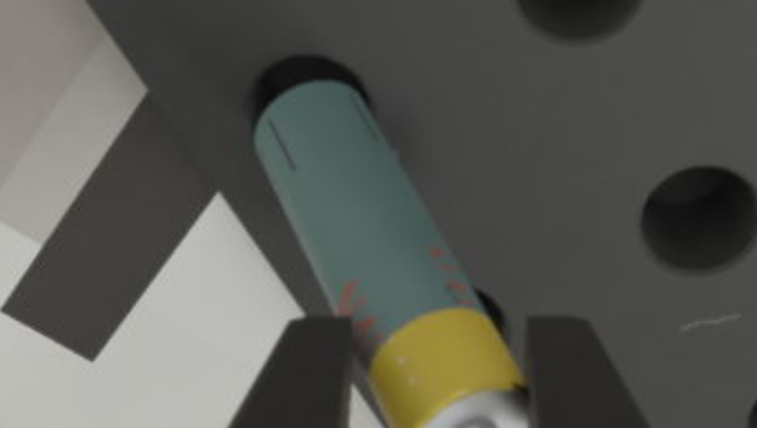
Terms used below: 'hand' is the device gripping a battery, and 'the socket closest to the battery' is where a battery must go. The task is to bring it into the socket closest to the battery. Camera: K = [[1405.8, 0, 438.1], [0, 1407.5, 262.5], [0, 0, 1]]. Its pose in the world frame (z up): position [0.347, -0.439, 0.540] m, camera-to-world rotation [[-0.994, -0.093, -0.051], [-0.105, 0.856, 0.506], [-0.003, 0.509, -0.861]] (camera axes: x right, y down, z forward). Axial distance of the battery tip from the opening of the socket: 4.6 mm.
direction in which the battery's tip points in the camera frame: [-0.38, -0.67, 0.64]
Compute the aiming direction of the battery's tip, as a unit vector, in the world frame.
[0.41, -0.21, -0.89]
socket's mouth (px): (309, 115)
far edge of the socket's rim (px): (299, 169)
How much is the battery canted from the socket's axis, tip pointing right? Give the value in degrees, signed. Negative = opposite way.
-26
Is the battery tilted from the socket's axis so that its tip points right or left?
left
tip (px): (310, 127)
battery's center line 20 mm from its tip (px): (367, 235)
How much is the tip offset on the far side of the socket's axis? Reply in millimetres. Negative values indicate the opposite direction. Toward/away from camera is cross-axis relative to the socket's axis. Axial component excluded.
-1
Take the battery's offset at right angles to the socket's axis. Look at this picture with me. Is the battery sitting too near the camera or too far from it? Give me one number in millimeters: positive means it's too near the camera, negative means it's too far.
+1 mm
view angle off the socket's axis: 25 deg
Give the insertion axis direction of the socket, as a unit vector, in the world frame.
[0.00, 0.00, -1.00]
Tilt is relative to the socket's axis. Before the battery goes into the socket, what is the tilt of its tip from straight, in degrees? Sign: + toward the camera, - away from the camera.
+10°
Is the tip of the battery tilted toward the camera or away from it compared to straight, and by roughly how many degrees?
Toward the camera, 10°
